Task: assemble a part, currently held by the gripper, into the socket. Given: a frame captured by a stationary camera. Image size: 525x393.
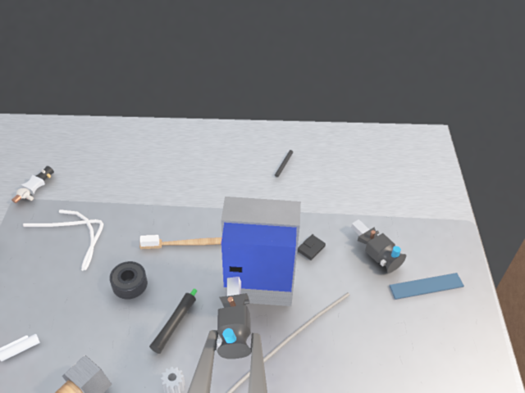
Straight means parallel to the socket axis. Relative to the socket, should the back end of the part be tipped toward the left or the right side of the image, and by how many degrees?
Toward the left side, 6 degrees

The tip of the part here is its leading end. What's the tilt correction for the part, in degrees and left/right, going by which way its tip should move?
6° right

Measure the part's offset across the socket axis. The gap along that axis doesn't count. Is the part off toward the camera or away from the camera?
toward the camera

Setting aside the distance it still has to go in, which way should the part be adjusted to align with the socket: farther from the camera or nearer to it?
Farther
